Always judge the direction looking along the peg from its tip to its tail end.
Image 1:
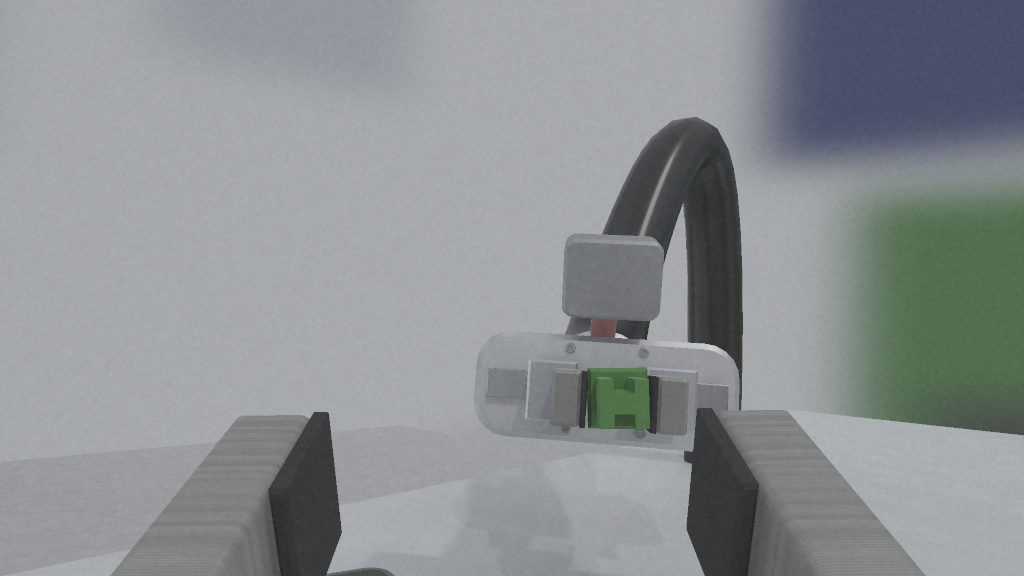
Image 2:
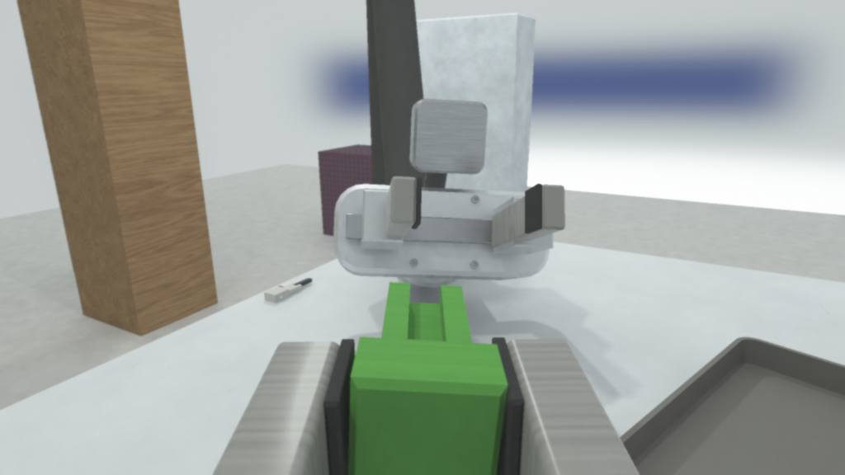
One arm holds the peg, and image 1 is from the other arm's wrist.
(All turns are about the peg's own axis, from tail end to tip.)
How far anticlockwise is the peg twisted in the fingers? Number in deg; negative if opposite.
4

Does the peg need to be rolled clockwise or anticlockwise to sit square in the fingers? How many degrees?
4 degrees clockwise
